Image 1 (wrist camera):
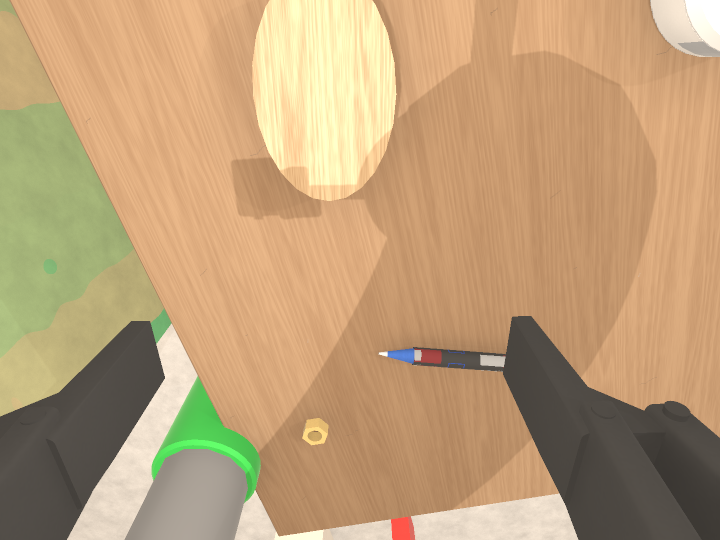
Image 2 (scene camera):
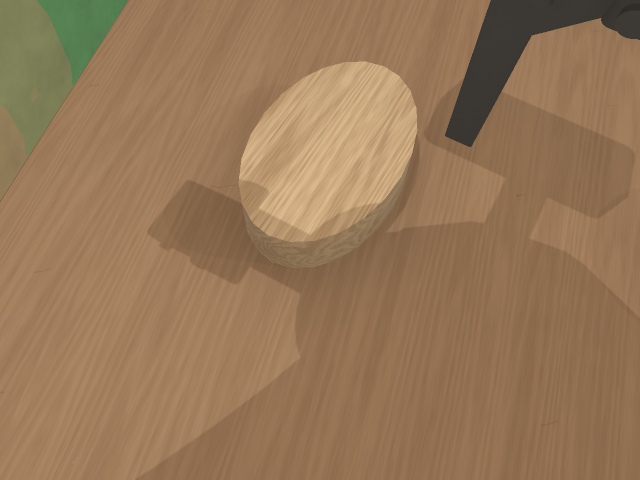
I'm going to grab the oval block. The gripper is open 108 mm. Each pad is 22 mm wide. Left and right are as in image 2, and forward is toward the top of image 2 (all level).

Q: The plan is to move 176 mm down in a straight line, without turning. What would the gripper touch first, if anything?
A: The table
